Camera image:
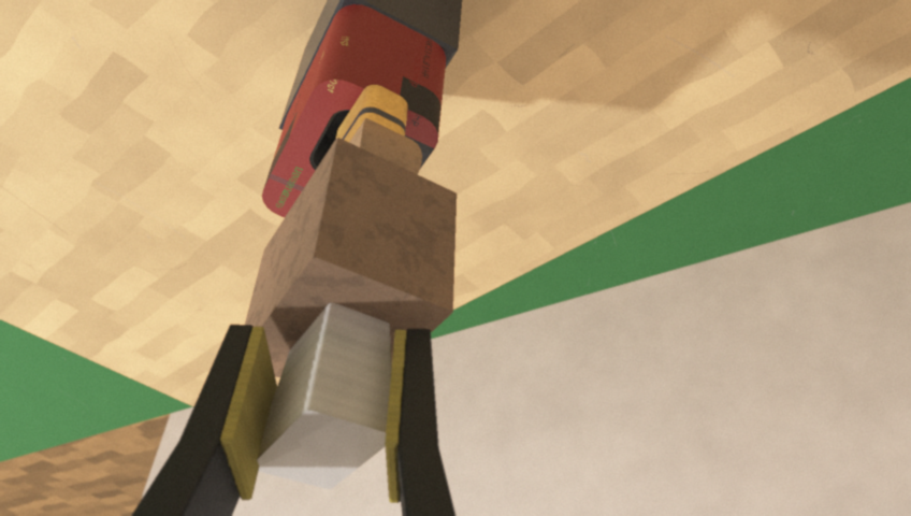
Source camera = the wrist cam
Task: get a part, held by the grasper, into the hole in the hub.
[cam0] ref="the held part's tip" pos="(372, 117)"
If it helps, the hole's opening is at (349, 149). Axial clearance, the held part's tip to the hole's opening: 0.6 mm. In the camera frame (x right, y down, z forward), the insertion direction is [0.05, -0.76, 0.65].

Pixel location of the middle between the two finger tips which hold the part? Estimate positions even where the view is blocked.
(334, 359)
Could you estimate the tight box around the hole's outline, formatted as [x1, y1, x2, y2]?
[313, 112, 386, 182]
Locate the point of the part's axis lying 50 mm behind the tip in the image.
(347, 278)
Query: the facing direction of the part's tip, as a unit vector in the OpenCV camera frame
[0.02, -0.76, 0.65]
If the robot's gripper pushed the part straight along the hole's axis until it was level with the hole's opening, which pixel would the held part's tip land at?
(372, 116)
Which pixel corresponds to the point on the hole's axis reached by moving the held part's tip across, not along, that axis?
(348, 150)
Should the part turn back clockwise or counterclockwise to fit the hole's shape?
counterclockwise
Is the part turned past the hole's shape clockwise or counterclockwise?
clockwise
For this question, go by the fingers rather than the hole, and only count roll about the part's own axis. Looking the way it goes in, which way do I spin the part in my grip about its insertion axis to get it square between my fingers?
Counterclockwise
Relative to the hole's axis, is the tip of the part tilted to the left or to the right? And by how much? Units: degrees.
left, 1°
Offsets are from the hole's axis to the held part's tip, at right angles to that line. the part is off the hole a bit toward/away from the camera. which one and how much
toward, 12 mm
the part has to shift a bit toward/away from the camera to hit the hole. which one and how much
away, 12 mm
